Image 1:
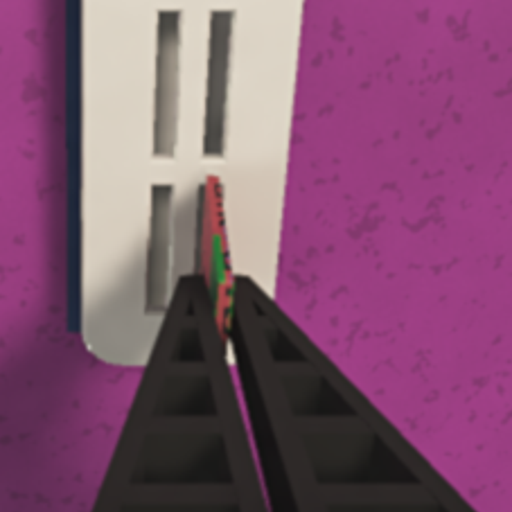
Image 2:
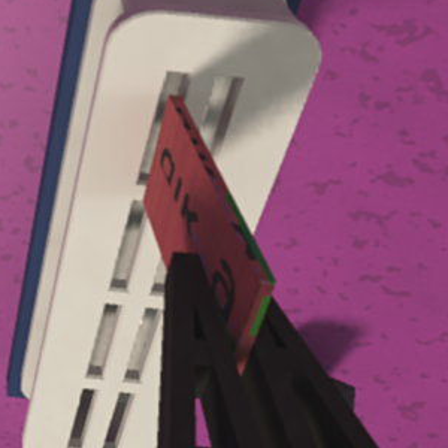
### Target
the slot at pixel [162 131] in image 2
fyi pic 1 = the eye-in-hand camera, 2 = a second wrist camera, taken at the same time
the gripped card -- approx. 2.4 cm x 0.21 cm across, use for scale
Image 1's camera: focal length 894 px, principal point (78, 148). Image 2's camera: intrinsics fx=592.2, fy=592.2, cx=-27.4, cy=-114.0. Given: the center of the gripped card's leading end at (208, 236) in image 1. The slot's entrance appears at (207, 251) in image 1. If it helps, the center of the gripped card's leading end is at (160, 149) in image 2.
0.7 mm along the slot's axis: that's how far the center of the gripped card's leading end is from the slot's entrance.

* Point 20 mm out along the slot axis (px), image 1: (224, 315)
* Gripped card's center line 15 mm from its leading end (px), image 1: (213, 285)
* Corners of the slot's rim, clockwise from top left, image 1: (201, 186), (221, 186), (213, 312), (193, 312)
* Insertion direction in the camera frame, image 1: [0.00, -0.39, 0.92]
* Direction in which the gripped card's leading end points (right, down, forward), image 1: [0.08, -0.43, 0.90]
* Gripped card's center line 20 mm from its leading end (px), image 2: (205, 258)
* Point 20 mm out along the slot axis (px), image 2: (196, 240)
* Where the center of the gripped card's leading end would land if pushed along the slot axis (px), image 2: (159, 146)
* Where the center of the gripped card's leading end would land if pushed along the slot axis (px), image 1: (207, 234)
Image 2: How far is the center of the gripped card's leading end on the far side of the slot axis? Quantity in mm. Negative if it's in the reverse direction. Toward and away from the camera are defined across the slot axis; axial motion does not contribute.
+3
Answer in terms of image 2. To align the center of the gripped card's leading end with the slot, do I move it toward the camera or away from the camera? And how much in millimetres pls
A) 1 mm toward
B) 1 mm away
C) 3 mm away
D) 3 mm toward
D
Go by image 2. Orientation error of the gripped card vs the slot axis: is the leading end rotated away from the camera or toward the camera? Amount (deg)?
0°
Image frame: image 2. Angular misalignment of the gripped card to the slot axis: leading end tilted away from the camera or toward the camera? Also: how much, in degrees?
0°
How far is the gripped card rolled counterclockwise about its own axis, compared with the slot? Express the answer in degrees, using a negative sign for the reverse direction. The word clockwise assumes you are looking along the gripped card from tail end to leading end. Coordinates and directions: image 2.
0
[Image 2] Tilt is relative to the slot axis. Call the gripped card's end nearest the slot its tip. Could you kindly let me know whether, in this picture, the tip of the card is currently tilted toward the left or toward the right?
The tip is tilted toward the left.
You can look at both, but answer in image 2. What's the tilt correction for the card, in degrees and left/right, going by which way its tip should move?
5° right
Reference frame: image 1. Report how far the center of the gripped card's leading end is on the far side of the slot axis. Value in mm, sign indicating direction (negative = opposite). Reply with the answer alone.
-3
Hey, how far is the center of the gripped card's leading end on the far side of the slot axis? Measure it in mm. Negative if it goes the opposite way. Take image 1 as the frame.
-3
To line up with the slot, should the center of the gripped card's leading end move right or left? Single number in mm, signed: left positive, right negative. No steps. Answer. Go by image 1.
+1
